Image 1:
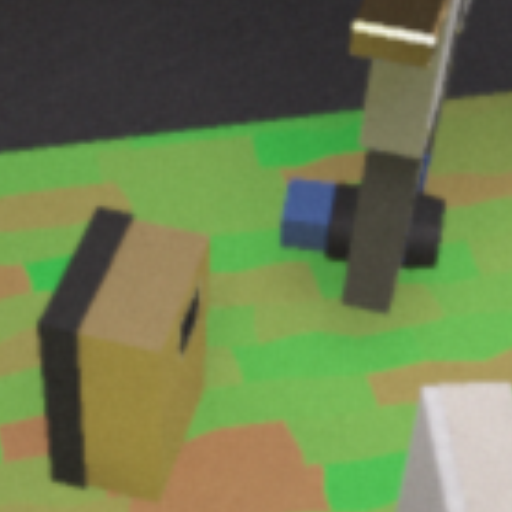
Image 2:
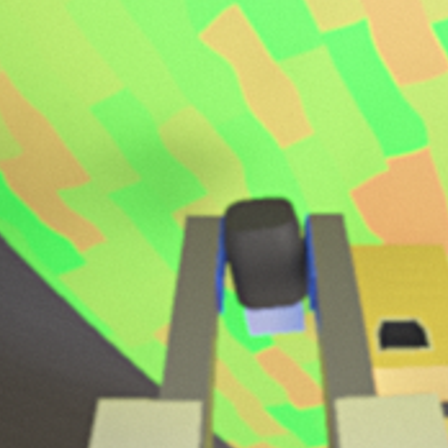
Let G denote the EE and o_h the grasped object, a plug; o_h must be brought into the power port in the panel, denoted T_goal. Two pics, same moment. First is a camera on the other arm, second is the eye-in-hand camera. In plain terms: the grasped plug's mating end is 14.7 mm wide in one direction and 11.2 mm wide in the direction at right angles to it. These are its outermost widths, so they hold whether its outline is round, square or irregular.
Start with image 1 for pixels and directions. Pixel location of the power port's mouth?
(189, 322)
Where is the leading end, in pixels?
(283, 215)
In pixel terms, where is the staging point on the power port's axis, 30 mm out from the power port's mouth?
(316, 351)
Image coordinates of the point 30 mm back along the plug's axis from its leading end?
(409, 230)
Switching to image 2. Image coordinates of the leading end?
(277, 318)
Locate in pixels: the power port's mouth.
(402, 334)
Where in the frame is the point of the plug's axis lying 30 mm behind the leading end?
(262, 236)
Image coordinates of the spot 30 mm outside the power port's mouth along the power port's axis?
(419, 260)
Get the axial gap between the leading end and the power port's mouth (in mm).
12.4 mm
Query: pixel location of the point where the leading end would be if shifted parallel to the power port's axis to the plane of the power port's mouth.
(277, 346)
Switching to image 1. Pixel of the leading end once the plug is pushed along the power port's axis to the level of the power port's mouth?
(234, 205)
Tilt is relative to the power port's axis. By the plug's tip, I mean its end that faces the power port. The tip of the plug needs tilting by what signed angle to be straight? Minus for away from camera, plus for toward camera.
-4°
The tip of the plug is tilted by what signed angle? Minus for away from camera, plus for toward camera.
+4°
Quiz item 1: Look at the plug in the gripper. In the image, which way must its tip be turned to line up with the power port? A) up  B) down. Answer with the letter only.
A
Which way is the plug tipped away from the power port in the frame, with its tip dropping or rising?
dropping
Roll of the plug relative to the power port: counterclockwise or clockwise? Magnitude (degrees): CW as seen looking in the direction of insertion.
Counterclockwise, 1°
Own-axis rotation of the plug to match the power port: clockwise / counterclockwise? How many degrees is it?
Clockwise, 1°
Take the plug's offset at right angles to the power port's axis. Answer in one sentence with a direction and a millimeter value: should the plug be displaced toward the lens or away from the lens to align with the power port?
It should be displaced 24.2 mm toward the lens.
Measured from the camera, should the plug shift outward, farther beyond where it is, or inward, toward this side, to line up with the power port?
Inward
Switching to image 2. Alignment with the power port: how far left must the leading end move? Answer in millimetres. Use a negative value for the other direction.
-36.3
